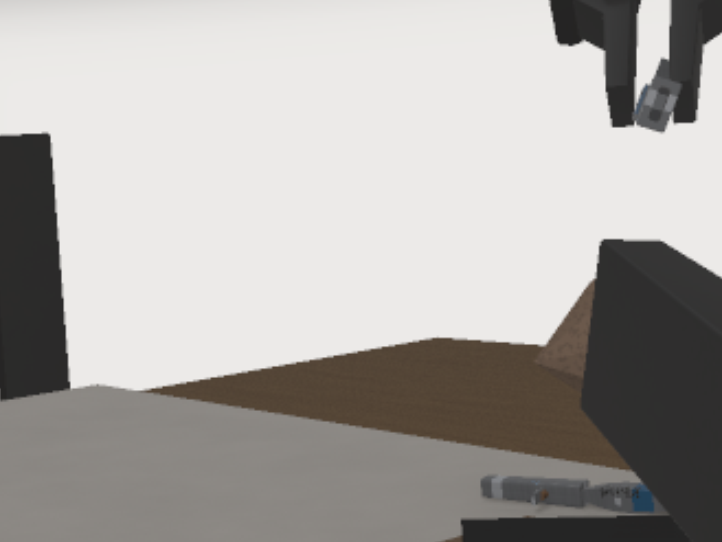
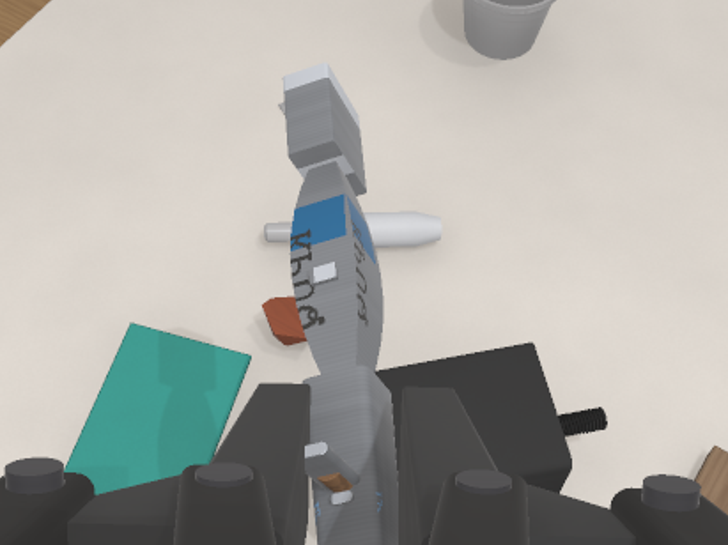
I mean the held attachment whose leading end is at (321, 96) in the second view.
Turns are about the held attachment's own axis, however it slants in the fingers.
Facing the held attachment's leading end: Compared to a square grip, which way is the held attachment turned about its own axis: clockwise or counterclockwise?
clockwise
